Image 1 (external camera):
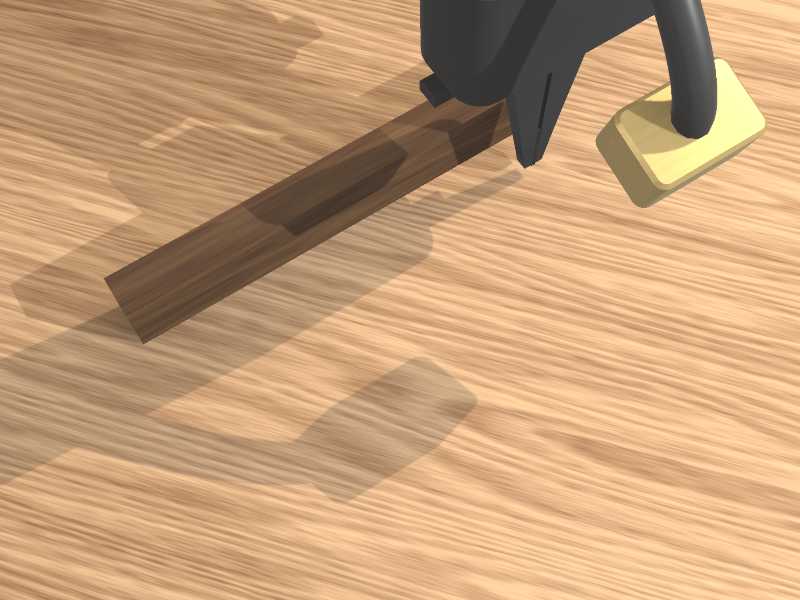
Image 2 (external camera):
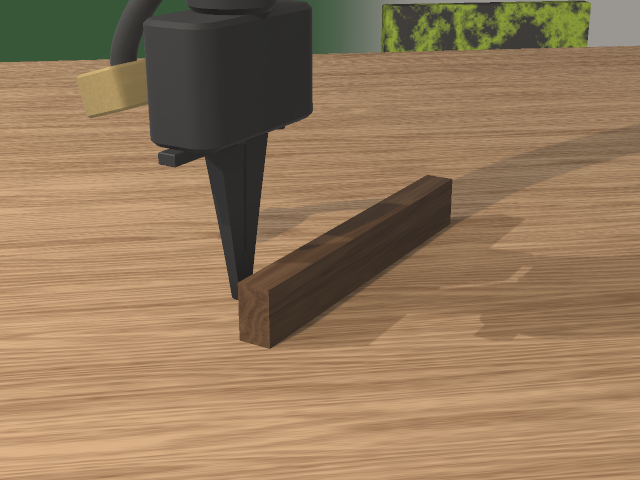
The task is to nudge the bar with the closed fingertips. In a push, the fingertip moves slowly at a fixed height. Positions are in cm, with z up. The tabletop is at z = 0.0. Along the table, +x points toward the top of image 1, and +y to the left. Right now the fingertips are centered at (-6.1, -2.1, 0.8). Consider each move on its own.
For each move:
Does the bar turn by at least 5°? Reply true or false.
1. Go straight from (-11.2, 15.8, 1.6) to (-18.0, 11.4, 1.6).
true
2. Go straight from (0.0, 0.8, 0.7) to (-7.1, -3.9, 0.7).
true
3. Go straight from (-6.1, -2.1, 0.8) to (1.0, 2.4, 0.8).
true
